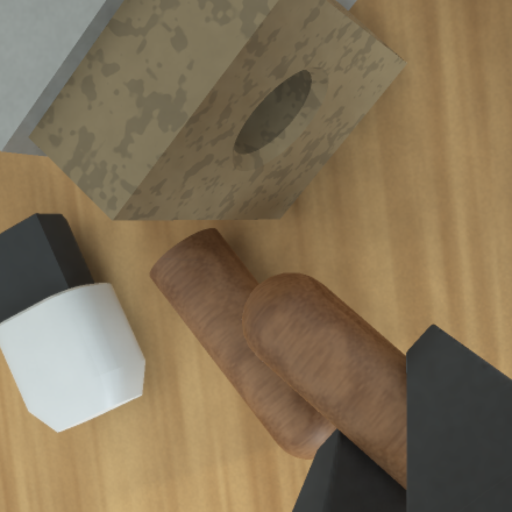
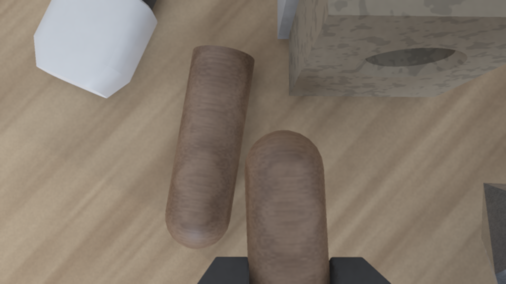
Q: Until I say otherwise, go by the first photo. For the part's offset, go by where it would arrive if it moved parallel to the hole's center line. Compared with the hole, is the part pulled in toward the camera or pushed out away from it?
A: Pushed out

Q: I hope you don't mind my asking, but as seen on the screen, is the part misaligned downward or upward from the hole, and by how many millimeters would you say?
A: Downward, 21 mm

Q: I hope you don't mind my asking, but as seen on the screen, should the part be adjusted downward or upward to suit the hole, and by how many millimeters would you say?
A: Upward, 21 mm

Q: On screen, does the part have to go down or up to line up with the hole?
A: Up

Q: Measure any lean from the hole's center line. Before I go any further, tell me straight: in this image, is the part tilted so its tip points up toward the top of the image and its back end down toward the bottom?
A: No

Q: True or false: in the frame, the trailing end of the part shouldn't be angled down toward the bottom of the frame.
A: False

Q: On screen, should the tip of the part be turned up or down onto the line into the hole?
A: up
